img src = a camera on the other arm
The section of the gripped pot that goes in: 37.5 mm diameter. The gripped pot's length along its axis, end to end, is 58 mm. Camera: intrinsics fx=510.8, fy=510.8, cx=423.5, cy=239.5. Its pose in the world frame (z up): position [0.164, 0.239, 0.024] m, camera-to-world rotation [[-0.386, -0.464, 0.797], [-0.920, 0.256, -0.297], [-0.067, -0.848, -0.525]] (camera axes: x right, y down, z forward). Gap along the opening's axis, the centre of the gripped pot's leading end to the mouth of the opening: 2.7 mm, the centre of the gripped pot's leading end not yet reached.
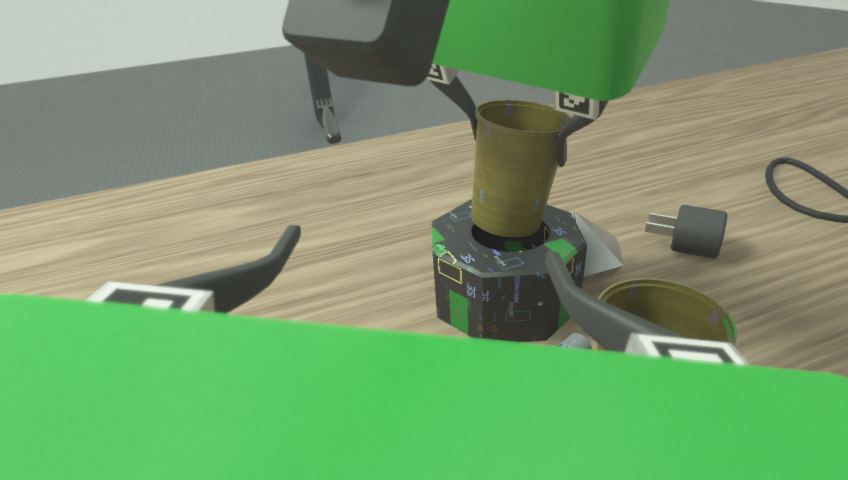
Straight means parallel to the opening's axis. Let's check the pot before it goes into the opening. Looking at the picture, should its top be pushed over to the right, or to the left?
Left
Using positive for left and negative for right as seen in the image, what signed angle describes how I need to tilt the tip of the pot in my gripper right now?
-8°
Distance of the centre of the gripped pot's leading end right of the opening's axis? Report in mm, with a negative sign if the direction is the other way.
-2.6
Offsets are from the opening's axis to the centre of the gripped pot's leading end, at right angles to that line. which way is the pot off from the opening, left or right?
left
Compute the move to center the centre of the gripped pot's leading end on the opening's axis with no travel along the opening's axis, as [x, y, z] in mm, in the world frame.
[-8.3, 1.9, 0.0]
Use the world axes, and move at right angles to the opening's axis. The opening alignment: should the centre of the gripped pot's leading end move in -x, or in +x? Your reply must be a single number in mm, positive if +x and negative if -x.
-8.3
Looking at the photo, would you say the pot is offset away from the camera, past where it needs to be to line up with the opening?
Yes
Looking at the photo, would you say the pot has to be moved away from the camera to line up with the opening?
No
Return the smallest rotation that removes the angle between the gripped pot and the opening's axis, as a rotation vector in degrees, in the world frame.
[-7, 4, 0]
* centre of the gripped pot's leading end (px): [505, 218]
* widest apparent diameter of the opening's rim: 79 px
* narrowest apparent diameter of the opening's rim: 40 px
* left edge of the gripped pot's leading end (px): [471, 214]
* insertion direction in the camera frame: [0.07, 0.85, 0.53]
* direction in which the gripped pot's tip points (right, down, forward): [-0.07, 0.84, 0.53]
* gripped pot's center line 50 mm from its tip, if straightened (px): [507, 129]
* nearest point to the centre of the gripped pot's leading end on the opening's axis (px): [510, 226]
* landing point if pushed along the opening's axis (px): [505, 222]
